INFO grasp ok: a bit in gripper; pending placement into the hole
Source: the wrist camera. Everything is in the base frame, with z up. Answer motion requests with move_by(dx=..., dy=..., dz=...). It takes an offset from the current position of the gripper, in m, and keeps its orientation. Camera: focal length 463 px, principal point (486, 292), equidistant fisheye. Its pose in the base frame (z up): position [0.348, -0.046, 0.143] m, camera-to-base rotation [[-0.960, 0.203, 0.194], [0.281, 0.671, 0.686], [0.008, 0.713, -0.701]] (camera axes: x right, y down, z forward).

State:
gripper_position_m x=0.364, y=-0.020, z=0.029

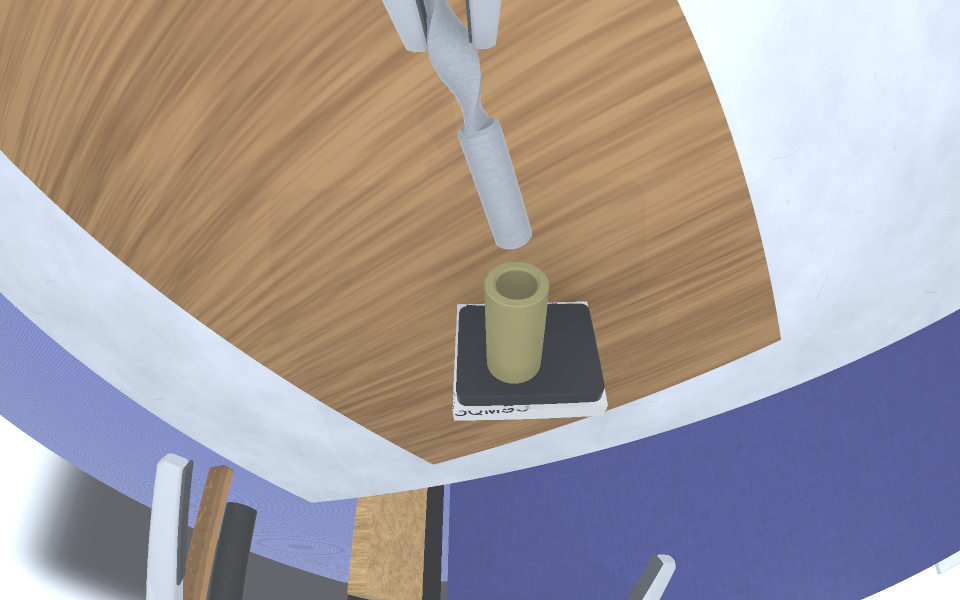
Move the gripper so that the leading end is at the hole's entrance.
move_by(dx=0.003, dy=0.016, dz=0.001)
